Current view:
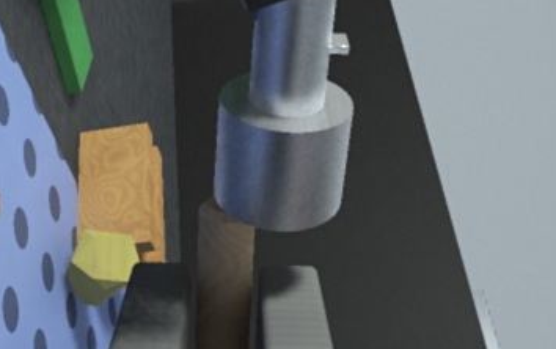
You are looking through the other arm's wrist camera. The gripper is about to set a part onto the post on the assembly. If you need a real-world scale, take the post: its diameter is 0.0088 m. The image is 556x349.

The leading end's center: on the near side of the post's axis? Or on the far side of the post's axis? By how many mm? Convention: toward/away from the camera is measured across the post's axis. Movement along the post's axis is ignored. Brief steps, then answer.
Leading end at (277, 194), post at (227, 203)
Gap along the axis ≈ 1.5 mm
Pushed straight on, it lands at (276, 203)
Its miss has a component of 1.7 px to the far side
Scale that way ≈ 2.85 px/mm
Offset = 1.7 / 2.85 = 0.6 mm
=> 0.6 mm to the far side

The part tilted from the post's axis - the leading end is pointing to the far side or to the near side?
far side

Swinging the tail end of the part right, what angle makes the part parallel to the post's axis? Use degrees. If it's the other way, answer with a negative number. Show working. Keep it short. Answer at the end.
Leading end at (277, 194)
30 mm back along its center line: (294, 15)
If it were straight, that would be at (287, 6)
The difference has a component of 6.0 px right
At about 6.96 px/mm, that's 6.0 / 6.96 = 0.9 mm
Its tail end leans asin(0.9 / 30) = 2° that way, so its leading end points left
=> -2
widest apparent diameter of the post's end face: 40 px
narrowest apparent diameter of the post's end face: 18 px
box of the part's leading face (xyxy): [214, 161, 340, 232]
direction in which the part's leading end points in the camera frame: [-0.07, 0.91, 0.41]
